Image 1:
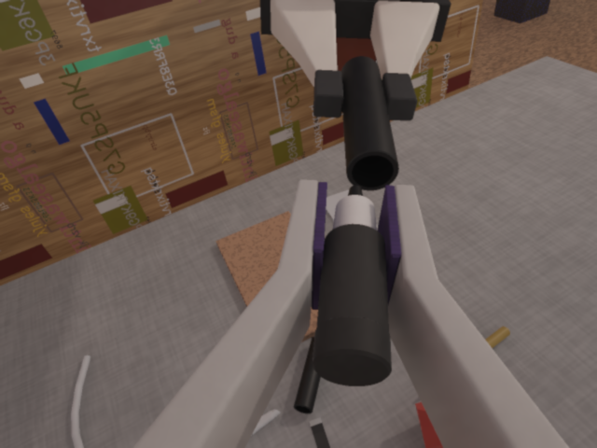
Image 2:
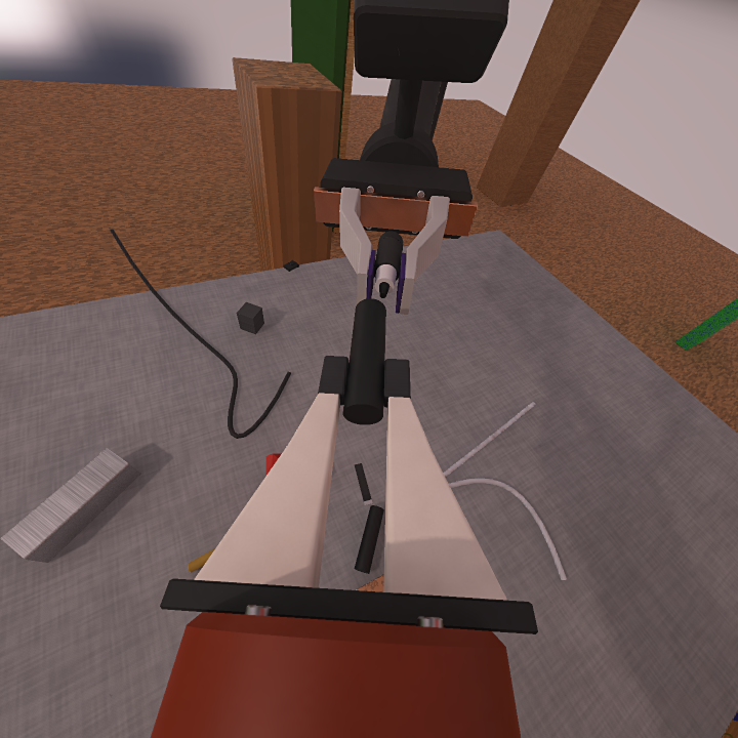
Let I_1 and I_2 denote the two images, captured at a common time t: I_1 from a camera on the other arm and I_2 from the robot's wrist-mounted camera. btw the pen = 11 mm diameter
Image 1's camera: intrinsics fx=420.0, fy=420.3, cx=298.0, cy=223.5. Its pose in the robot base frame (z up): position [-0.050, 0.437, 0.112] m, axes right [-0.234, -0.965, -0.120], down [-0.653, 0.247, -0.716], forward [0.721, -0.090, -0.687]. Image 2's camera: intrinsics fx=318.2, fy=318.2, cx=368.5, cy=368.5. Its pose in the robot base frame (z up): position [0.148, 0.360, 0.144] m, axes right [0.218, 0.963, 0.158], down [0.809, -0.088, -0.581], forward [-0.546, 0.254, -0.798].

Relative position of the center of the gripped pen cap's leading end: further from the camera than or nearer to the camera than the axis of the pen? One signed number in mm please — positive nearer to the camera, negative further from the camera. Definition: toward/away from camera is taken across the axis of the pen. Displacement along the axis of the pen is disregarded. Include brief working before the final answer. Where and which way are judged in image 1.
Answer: Image 1: leading end at [372, 172], pen at [355, 189]
Image 2: leading end at [370, 310], pen at [383, 295]
Let g be the gap along the axis, d the offset away from image 1's camera, and s the offset to the right in image 1
s ≈ 4.6 mm
In image 1 it looks 5.1 mm out along the axis: 0.66 g - 0.75 d + 0.02 s = 5.1
In image 2 it looks 7.7 mm out along the axis: 0.62 g + 0.79 d - 0.05 s = 7.7
Solving: g = 10.0 mm, d = 2.2 mm
=> -2.2

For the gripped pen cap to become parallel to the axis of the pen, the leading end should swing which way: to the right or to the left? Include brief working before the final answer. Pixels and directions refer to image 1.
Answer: Leading end at [372, 172]
50 mm back along its center line: [361, 85]
If it were straight, that would be at [370, 85]
The difference has a component of 9.5 px to the left
At about 2.76 px/mm, that's 9.5 / 2.76 = 3.4 mm
Its tail end leans asin(3.4 / 50) = 4° that way, so its leading end points to the right
=> left

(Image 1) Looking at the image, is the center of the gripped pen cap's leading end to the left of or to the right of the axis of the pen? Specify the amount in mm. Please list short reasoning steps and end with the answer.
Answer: Leading end at [372, 172], pen at [355, 189]
Gap along the axis ≈ 10.0 mm
Pushed straight on, it lands at [373, 195]
Its miss has a component of 17.5 px to the right
Scale that way ≈ 3.77 px/mm
Offset = 17.5 / 3.77 = 4.6 mm
=> right, 4.6 mm
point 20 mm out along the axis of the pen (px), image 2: [378, 323]
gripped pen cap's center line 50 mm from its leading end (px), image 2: [364, 397]
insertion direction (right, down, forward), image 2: [0.12, -0.77, 0.63]
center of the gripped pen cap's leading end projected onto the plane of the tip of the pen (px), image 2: [373, 297]

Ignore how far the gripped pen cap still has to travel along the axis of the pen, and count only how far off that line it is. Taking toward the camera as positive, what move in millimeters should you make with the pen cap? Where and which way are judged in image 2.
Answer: 2.0 mm

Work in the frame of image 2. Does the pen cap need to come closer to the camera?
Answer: Yes.
